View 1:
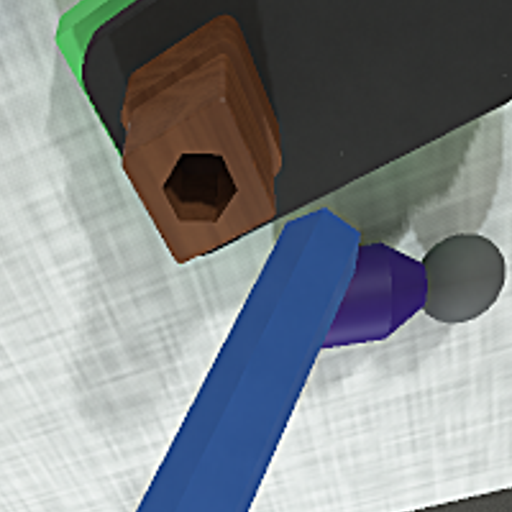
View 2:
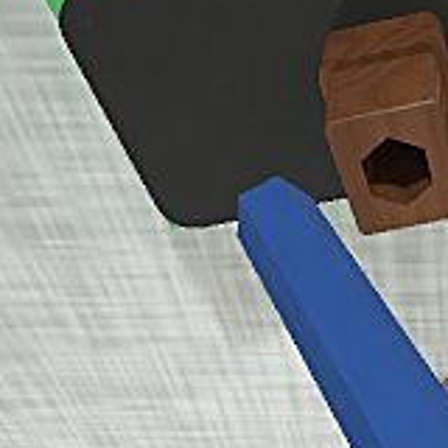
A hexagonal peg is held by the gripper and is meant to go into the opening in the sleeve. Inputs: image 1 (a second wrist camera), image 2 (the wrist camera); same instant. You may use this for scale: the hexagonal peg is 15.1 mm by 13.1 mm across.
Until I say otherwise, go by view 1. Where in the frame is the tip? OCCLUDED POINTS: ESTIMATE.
[322, 244]
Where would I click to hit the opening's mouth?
[199, 189]
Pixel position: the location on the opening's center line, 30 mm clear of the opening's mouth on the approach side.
[194, 270]
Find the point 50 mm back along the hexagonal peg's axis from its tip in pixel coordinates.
[222, 452]
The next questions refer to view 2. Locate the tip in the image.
[273, 215]
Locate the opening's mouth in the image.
[397, 172]
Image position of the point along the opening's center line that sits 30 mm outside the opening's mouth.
[399, 257]
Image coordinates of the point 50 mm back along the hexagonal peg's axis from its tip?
[374, 378]
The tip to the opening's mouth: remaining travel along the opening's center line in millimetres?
23.9 mm
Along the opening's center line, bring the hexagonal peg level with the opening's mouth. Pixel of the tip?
[283, 149]
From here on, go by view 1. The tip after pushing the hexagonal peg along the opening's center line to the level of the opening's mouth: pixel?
[313, 180]
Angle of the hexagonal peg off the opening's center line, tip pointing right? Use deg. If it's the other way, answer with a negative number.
21
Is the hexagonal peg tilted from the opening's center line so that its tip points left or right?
Right
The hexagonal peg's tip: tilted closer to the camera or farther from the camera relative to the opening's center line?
Closer
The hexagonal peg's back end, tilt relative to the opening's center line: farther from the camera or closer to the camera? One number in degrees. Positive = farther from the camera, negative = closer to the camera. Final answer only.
6
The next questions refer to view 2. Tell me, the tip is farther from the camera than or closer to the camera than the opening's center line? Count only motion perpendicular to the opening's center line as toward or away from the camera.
Closer
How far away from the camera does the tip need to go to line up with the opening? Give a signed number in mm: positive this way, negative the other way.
1.4
